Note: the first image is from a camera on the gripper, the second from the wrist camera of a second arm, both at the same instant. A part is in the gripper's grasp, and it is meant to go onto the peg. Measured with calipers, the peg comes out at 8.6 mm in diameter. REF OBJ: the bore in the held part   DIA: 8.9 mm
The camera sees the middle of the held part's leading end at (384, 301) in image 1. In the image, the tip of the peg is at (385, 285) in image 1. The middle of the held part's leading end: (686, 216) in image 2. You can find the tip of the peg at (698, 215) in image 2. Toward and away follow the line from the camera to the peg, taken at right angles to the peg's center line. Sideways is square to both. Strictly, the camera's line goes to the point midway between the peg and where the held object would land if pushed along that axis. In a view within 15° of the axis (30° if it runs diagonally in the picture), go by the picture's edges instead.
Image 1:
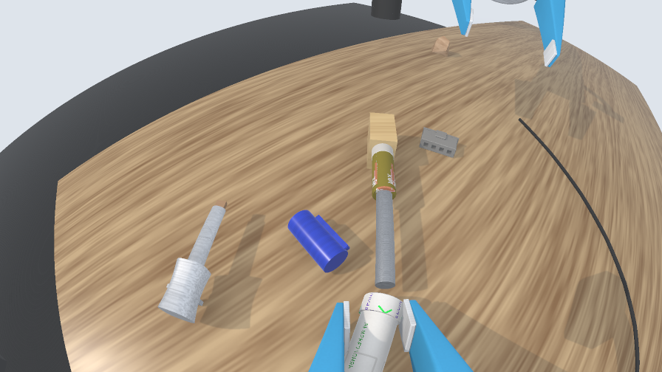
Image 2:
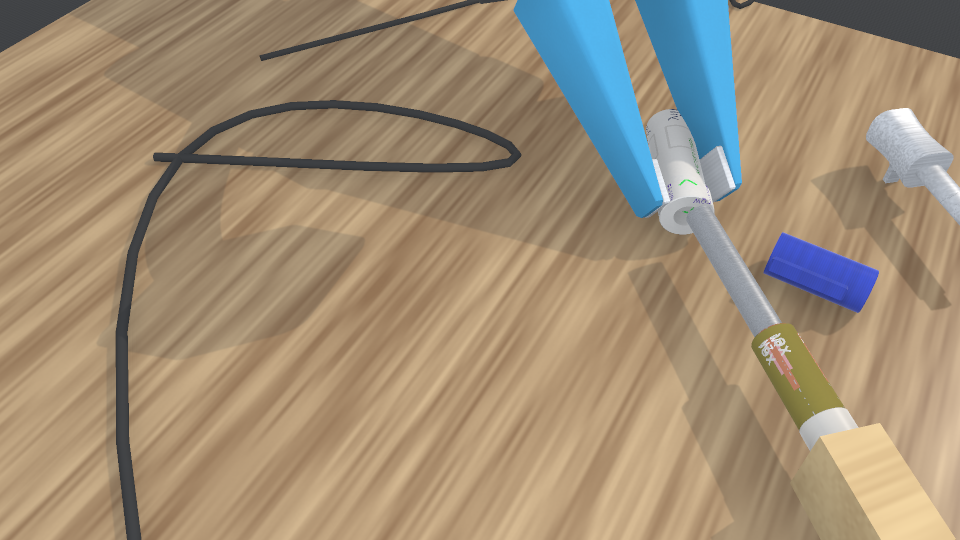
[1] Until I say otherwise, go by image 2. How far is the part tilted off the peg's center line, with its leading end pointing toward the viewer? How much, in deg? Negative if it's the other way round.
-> 8
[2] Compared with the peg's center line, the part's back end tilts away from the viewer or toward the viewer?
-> Away
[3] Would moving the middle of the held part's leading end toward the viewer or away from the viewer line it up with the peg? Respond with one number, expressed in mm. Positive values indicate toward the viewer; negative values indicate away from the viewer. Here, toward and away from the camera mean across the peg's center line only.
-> 4
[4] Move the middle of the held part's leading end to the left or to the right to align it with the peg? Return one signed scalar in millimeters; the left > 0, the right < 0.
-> -3
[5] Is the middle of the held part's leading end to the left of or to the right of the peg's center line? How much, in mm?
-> Left, 3 mm
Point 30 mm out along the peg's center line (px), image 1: (383, 355)
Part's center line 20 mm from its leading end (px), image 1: (370, 343)
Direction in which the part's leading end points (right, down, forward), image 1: [0.35, -0.69, 0.63]
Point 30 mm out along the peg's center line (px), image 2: (663, 156)
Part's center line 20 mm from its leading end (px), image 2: (678, 176)
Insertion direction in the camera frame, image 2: [0.24, 0.73, -0.64]
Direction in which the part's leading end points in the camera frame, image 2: [-0.02, 0.74, -0.67]
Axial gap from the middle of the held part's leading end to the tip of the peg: 5 mm
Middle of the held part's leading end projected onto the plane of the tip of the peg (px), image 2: (693, 227)
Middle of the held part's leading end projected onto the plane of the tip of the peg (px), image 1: (384, 289)
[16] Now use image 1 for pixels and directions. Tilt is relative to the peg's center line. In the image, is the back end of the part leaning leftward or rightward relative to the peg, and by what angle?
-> Leftward, 15°
